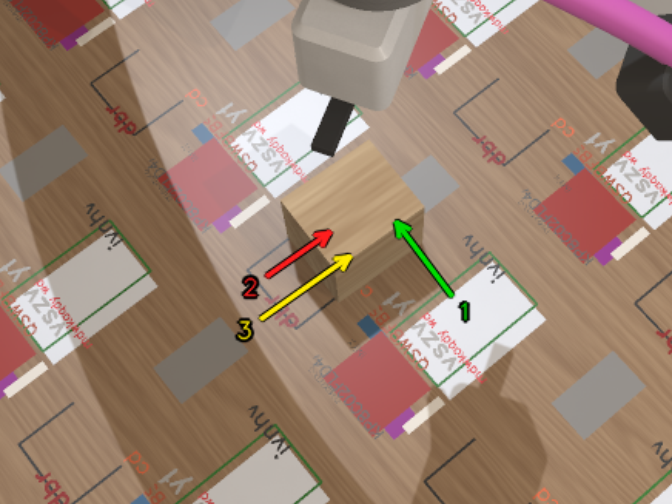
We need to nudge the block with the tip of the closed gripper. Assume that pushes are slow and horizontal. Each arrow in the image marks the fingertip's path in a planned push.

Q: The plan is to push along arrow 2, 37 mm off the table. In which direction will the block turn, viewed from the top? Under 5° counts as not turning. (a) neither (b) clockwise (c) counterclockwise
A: a
